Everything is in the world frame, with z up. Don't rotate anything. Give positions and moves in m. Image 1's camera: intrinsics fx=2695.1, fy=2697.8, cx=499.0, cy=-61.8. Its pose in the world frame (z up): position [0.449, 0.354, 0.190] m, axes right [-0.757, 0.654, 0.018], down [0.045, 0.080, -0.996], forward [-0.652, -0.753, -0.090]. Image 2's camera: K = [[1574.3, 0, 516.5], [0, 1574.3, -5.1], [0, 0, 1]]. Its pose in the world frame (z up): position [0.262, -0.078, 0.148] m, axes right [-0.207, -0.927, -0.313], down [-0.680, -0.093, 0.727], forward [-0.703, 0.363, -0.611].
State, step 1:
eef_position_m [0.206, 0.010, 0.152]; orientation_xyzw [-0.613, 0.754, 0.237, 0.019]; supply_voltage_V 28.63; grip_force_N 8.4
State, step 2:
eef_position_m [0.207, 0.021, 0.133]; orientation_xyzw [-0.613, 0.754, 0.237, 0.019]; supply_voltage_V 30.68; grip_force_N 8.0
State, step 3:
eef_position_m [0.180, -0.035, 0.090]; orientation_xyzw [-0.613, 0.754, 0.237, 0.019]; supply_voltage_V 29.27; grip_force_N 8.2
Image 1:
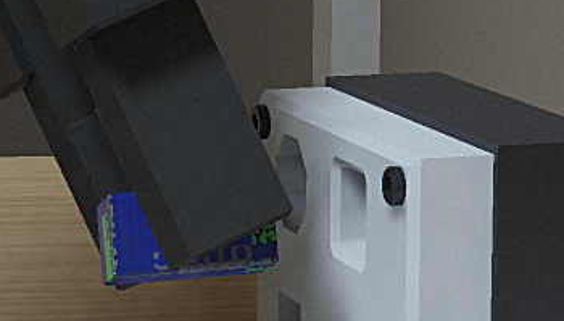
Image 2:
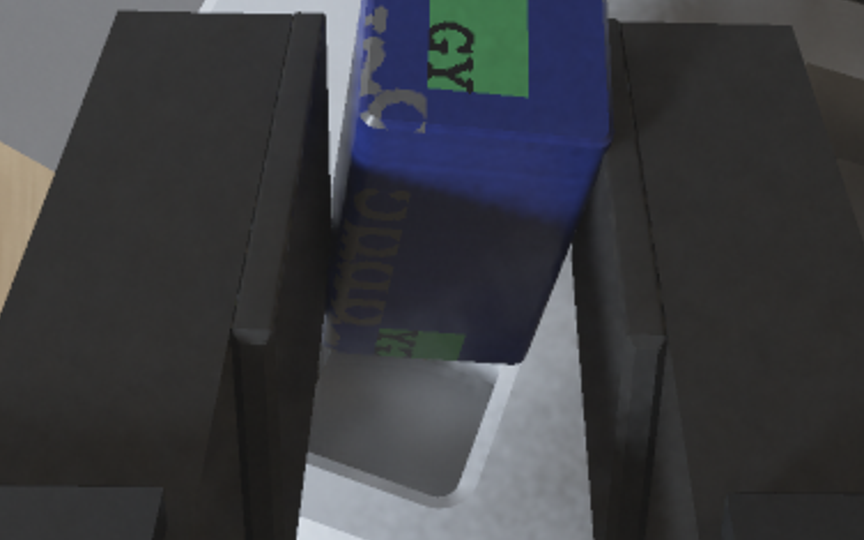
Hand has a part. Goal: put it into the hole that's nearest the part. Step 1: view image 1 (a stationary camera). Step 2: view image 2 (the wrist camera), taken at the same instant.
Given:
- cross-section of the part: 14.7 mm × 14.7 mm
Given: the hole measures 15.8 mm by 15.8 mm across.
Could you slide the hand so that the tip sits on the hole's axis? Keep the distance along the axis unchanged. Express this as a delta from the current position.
[0.000, 0.002, 0.002]
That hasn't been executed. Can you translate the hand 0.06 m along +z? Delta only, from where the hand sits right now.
[0.000, 0.000, 0.060]
